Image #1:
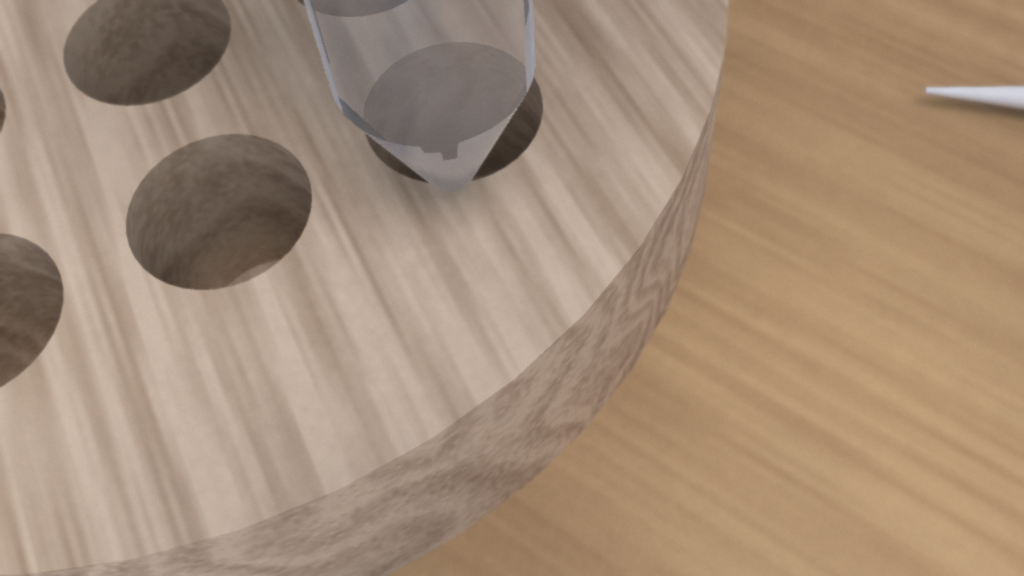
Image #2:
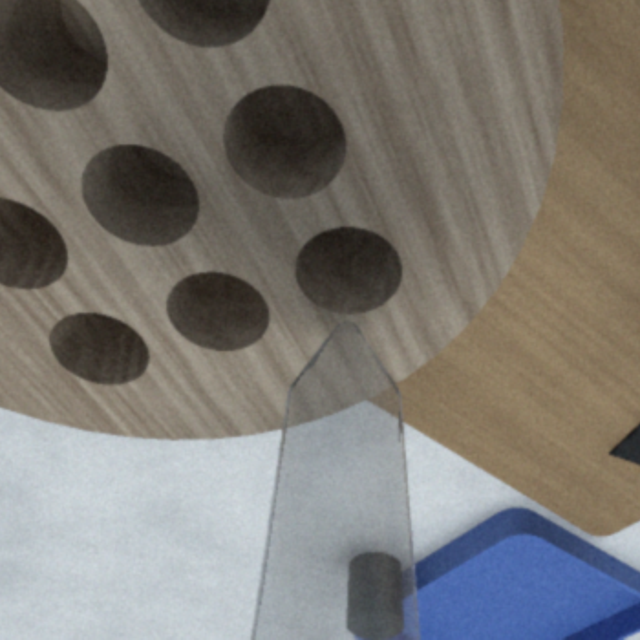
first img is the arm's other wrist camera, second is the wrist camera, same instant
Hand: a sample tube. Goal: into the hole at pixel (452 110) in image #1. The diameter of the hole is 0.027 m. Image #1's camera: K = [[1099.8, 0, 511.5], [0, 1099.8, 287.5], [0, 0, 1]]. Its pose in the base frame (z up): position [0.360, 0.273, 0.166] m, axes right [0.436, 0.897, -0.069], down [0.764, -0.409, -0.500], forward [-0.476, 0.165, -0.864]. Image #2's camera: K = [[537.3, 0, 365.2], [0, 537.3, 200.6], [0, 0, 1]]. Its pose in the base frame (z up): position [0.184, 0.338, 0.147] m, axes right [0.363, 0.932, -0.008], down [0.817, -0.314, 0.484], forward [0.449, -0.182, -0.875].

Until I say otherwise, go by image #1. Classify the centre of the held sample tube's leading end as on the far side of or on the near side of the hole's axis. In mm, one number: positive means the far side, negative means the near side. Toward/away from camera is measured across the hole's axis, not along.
-14.8
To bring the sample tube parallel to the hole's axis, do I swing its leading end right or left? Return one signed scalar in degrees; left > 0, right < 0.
-1
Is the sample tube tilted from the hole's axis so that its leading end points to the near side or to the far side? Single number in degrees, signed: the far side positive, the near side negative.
0
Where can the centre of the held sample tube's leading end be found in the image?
(451, 173)
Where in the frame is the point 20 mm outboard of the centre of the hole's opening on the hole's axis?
(435, 14)
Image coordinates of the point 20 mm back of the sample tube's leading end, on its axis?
(434, 77)
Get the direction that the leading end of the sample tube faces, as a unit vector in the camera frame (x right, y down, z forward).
[0.05, 0.50, 0.87]
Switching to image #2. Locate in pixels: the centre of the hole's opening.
(348, 272)
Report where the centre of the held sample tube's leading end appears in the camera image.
(346, 330)
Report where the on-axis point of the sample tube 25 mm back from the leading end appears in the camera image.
(344, 411)
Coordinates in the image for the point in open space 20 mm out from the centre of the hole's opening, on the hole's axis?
(345, 327)
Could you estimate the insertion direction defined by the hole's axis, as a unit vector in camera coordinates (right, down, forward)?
[0.01, -0.48, 0.87]
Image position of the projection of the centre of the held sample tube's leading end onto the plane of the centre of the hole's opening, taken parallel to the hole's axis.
(347, 318)
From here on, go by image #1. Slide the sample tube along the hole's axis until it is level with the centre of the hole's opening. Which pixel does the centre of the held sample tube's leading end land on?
(454, 192)
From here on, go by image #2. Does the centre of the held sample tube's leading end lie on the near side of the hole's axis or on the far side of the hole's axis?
far side
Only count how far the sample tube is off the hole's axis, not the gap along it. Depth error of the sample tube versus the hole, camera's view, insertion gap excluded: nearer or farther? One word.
farther
